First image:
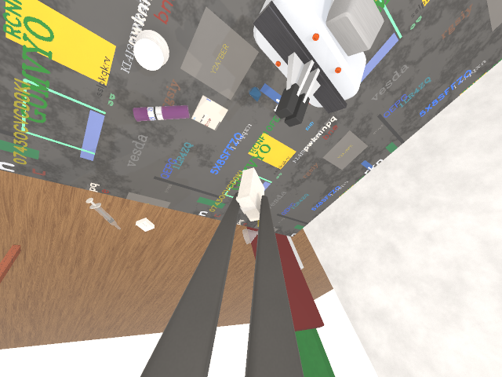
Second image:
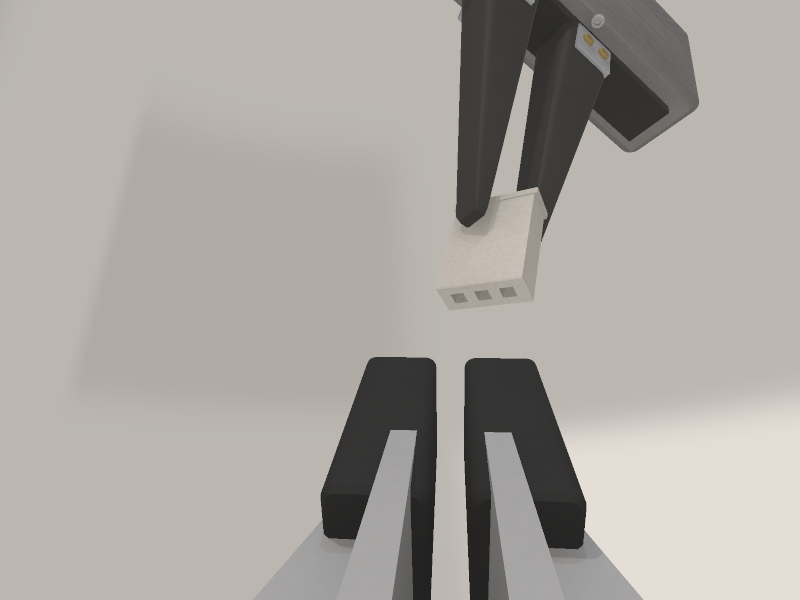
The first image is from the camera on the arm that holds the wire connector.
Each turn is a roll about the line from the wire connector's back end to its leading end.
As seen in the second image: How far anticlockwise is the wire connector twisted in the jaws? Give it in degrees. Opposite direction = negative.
-28
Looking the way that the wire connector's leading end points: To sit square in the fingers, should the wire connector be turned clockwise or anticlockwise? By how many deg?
Clockwise, 28 degrees
